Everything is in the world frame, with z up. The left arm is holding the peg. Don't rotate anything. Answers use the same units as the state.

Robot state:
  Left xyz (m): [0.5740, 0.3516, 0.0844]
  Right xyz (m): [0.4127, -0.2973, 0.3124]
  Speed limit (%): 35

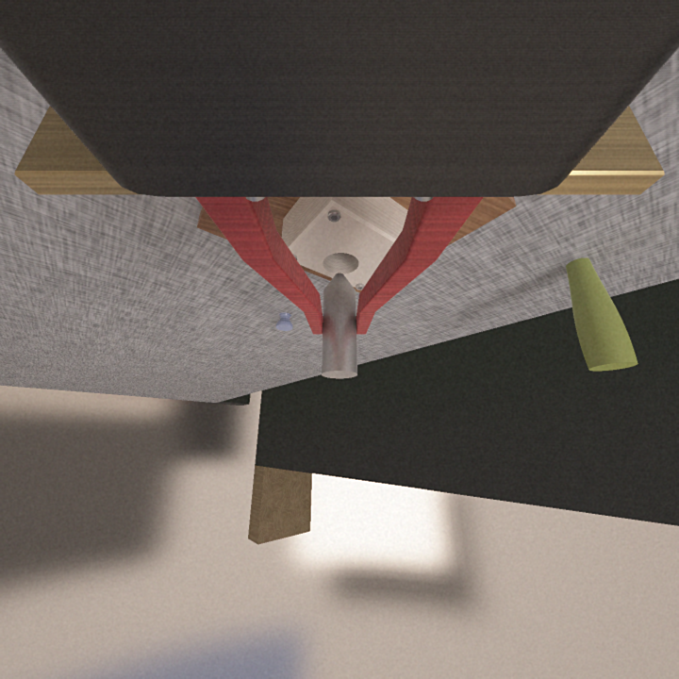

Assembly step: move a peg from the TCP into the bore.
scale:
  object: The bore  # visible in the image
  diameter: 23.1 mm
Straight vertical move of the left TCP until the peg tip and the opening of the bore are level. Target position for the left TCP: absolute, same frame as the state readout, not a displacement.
[0.5740, 0.3516, 0.0748]
